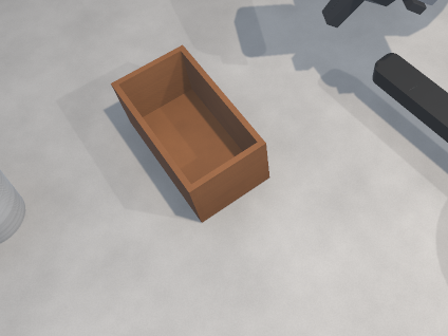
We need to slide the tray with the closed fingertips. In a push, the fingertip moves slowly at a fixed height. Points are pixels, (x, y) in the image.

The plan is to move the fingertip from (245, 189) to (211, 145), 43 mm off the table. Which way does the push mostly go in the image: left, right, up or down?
up

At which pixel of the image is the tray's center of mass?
(193, 134)

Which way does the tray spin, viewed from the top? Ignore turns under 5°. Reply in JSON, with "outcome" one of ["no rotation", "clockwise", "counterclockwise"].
{"outcome": "no rotation"}
